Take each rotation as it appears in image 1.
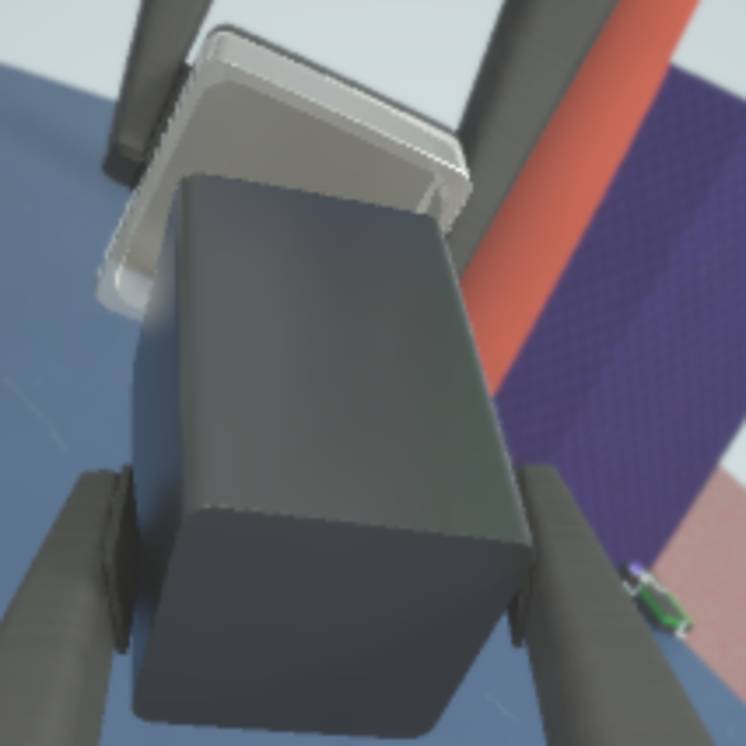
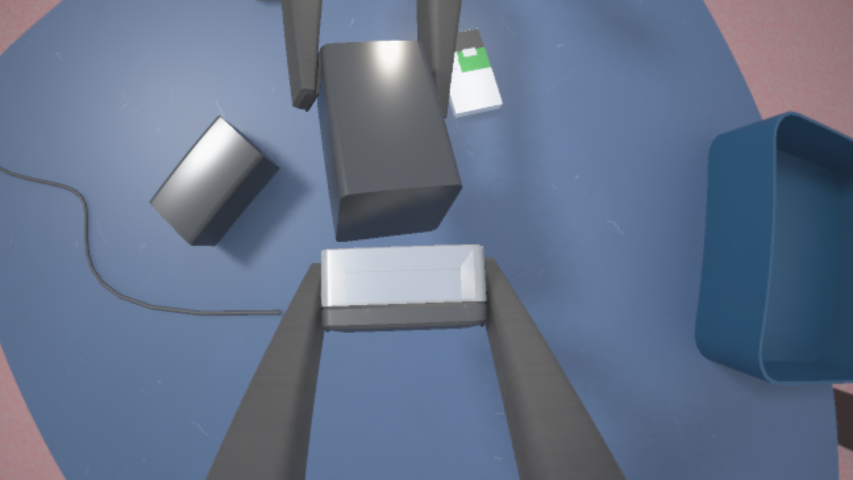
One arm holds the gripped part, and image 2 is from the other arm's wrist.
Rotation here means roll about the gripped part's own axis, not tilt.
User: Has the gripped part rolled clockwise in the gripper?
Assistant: Yes
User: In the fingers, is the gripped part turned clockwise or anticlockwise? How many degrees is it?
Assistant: Clockwise, 16°
